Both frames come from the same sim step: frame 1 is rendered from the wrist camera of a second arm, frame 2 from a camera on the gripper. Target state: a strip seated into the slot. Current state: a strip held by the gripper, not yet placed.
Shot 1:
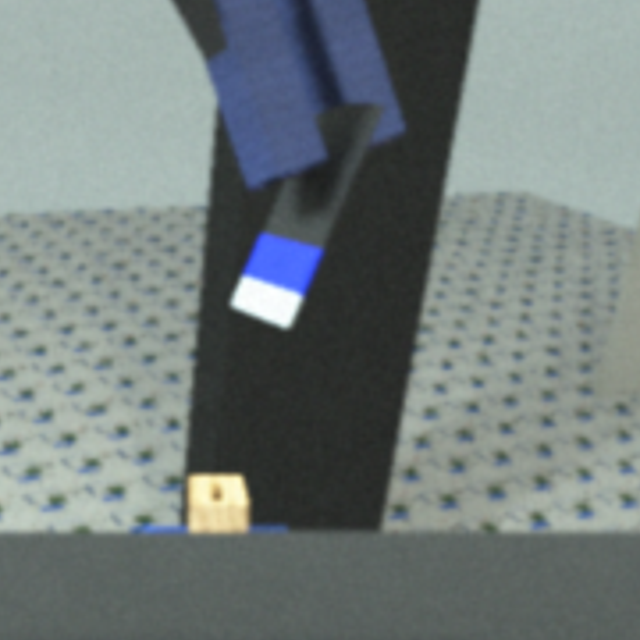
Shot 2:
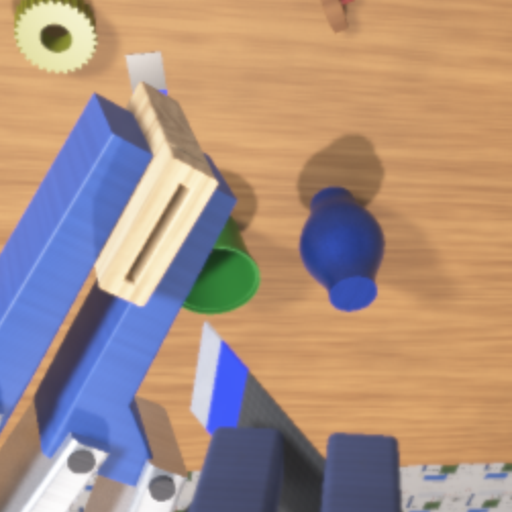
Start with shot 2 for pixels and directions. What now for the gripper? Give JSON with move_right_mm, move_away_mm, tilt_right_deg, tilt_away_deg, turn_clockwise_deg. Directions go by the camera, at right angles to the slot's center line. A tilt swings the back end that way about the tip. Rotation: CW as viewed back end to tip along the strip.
{"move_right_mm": 0.4, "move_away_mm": -7.6, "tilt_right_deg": -17, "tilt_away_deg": -17, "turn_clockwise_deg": 27}

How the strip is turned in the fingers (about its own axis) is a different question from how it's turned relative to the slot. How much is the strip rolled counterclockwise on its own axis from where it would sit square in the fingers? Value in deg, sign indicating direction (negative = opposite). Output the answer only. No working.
-13
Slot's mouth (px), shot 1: (217, 489)
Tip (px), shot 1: (259, 315)
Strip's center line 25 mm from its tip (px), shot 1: (339, 129)
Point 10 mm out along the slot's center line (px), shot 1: (217, 416)
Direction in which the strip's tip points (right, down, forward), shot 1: [-0.39, 0.91, 0.15]
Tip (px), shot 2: (198, 367)
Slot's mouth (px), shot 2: (157, 235)
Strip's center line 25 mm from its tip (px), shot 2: (306, 496)
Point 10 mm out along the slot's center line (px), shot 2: (168, 267)
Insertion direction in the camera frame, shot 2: [-0.28, -0.61, 0.74]
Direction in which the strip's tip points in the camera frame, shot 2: [-0.57, -0.67, 0.48]
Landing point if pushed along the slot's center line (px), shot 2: (170, 282)
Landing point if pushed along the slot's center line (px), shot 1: (257, 496)

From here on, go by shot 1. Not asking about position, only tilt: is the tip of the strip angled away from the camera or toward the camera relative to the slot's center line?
Toward

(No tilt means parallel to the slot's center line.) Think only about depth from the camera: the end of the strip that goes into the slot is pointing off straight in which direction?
Toward the camera

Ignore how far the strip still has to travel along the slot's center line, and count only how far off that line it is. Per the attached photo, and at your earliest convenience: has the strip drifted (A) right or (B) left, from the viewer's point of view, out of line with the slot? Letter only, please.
A

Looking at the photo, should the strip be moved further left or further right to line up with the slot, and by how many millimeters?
Further left, 5.4 mm
